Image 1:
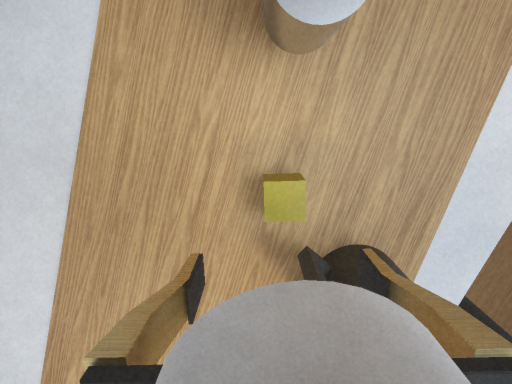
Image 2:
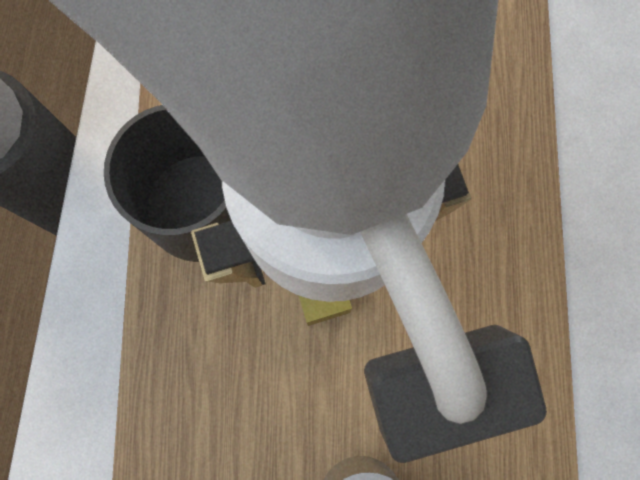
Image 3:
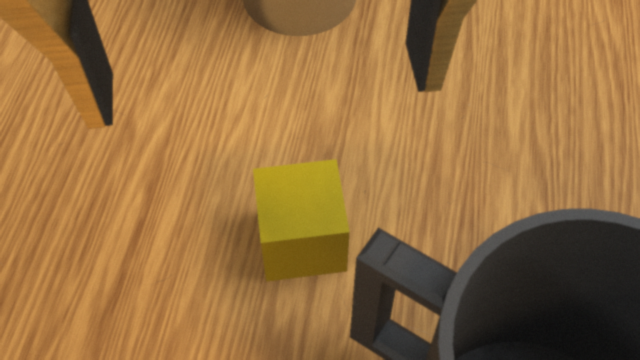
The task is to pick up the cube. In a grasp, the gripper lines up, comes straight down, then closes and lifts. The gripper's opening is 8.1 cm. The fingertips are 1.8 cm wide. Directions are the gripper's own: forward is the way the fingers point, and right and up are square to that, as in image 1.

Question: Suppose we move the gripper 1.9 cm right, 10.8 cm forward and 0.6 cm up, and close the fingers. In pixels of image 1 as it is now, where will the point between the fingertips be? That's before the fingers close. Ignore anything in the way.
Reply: (293, 201)

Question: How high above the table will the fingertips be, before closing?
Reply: 0.8 cm

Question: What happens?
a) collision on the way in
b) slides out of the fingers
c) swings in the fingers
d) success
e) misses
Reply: d
